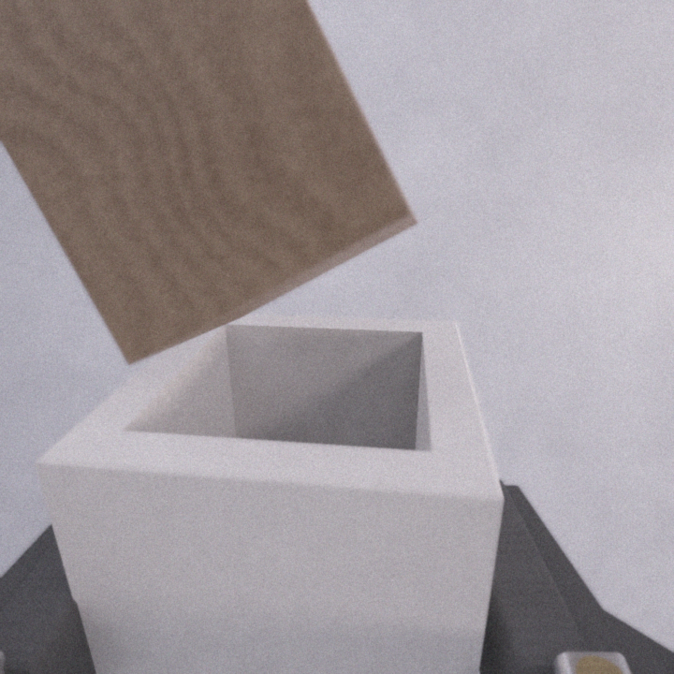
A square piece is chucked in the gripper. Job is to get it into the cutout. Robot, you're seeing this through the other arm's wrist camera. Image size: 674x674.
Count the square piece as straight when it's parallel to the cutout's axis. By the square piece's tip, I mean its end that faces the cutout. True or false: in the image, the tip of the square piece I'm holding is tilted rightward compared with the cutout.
True
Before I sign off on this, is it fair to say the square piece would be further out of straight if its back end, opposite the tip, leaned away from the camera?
Yes
